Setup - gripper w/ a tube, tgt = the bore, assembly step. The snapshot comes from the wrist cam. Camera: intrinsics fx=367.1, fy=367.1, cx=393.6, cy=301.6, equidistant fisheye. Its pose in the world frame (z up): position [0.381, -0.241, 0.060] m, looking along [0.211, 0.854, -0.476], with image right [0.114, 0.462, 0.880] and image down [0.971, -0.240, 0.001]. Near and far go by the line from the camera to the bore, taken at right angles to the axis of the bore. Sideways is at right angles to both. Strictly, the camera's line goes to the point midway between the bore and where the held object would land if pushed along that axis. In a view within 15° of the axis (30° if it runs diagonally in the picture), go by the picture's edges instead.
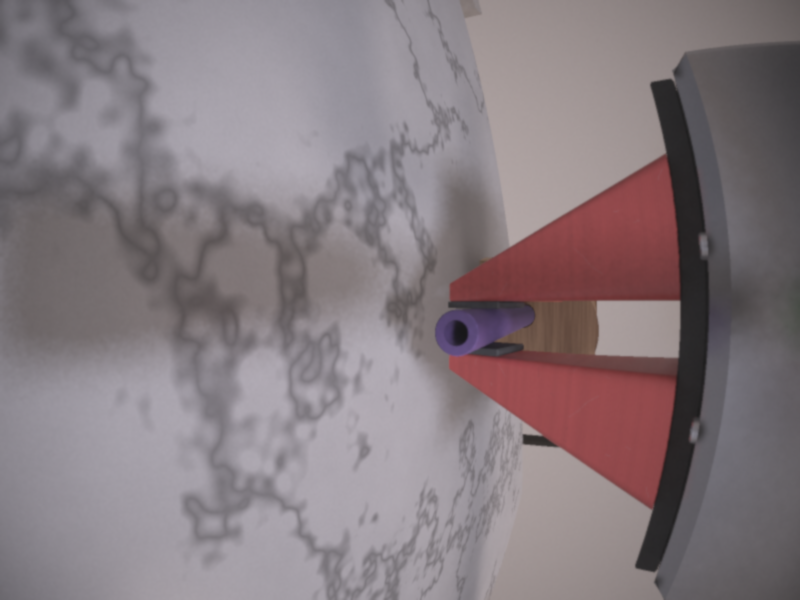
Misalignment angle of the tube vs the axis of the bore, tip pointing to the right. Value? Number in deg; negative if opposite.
6
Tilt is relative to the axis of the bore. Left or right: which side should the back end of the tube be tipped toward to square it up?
Right
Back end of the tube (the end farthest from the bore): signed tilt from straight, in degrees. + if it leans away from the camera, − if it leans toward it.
-13°
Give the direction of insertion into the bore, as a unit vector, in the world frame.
[0.00, 1.00, 0.00]
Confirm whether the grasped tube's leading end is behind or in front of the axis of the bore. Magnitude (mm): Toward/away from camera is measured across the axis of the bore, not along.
1 mm in front
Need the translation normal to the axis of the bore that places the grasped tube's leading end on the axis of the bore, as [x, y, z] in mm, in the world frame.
[0.2, 0.0, -1.7]
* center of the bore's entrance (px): (522, 315)
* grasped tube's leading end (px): (524, 315)
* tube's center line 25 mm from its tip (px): (517, 317)
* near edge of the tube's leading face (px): (529, 306)
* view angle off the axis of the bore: 18°
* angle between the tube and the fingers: 72°
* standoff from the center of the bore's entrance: 1 mm
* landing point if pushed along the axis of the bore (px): (525, 314)
